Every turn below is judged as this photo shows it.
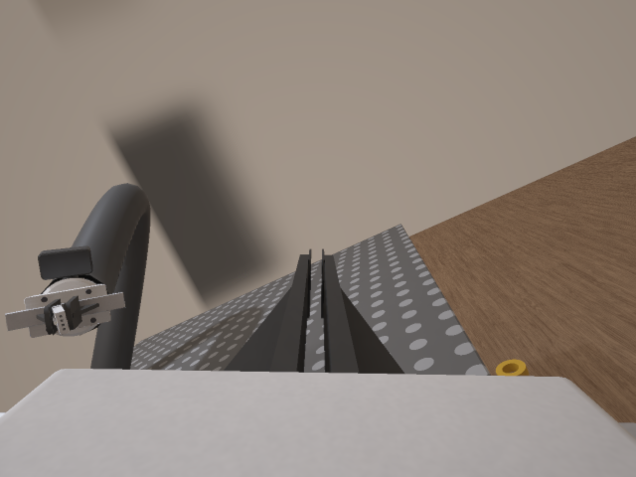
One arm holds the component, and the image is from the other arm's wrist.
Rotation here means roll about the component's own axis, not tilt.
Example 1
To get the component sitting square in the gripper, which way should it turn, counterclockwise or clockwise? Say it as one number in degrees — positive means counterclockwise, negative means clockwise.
-4
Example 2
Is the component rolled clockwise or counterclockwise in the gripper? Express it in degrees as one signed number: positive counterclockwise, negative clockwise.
+4
